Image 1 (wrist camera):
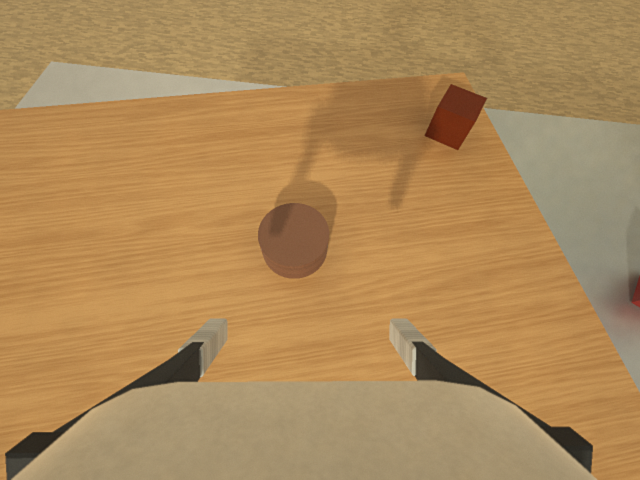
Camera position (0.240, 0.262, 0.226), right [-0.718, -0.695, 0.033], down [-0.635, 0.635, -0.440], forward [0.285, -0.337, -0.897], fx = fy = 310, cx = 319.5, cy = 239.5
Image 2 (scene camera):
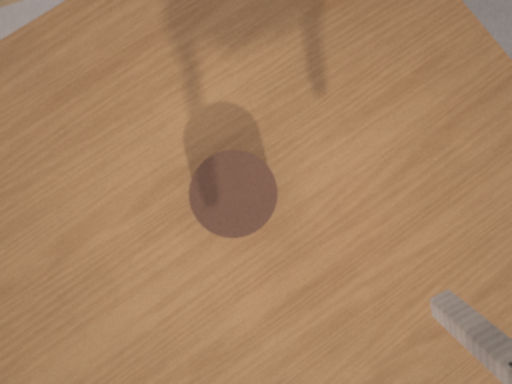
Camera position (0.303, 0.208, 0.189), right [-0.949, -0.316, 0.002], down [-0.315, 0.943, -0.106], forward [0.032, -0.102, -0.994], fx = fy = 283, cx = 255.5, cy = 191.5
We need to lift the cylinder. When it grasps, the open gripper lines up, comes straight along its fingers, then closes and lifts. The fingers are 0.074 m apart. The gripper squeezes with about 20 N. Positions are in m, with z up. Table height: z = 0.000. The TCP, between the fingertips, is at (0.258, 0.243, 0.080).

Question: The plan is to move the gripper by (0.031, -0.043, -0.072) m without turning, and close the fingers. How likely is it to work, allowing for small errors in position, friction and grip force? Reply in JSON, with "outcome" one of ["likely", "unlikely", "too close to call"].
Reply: {"outcome": "unlikely"}

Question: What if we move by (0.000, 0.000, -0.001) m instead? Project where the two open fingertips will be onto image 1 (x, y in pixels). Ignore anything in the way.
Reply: (227, 330) and (389, 329)

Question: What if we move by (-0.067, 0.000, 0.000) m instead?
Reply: (335, 451) and (519, 449)
